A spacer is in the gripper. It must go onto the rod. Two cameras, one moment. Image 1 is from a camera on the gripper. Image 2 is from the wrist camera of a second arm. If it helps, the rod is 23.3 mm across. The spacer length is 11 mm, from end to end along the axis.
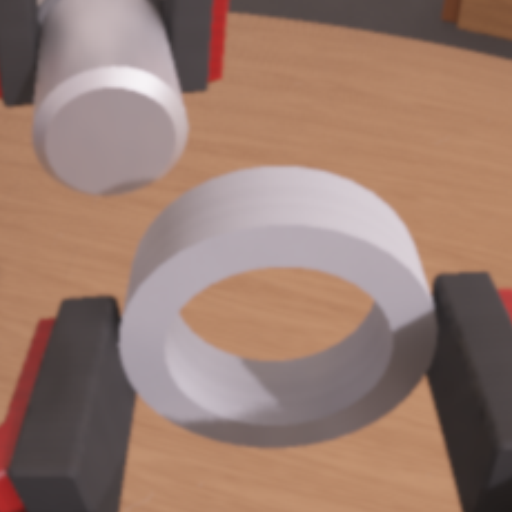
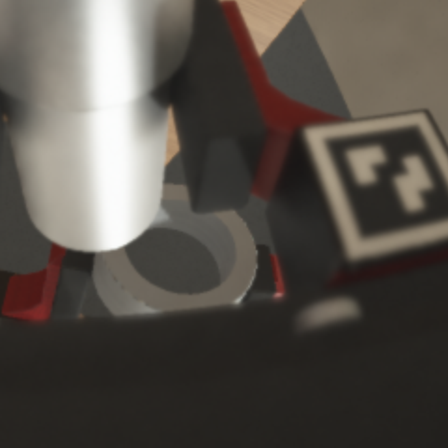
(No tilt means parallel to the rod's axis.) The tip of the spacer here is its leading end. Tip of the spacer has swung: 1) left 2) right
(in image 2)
2

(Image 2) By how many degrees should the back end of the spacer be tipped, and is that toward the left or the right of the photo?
10°, toward the right.

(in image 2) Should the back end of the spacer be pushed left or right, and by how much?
Right, 10°

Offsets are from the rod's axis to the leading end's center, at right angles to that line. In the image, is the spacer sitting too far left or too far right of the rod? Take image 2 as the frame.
Right

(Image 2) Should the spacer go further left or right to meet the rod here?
left

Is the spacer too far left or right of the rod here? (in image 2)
right

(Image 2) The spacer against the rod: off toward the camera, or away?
away

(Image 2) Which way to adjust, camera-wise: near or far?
Near.

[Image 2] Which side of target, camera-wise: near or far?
Far.

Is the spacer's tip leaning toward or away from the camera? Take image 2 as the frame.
It's leaning away from the camera.
